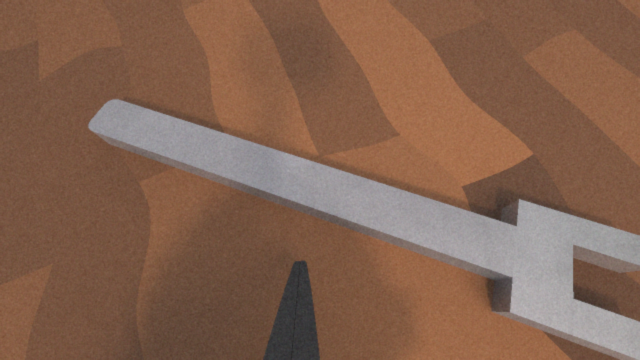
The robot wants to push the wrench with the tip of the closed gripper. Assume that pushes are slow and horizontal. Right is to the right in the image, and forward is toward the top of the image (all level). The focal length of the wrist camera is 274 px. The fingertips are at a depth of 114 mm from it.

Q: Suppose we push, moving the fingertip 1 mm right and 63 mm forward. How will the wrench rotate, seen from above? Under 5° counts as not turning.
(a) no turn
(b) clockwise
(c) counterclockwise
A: b
